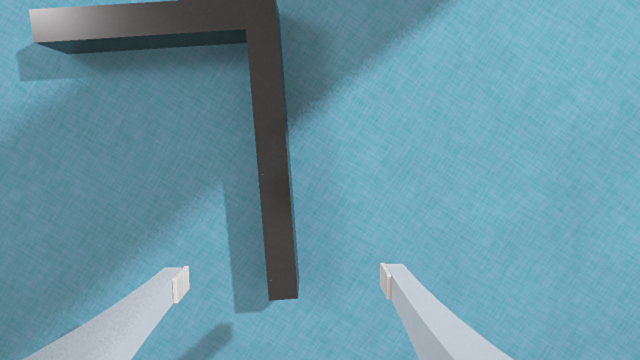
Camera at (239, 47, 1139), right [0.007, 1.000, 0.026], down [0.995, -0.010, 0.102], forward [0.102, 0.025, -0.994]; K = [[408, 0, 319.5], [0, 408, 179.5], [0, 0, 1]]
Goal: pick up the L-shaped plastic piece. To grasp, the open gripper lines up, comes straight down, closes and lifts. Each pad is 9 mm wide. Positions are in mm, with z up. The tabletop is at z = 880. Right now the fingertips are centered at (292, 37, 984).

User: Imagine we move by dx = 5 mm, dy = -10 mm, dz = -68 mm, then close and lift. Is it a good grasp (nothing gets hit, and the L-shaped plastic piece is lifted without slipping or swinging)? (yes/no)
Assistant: no
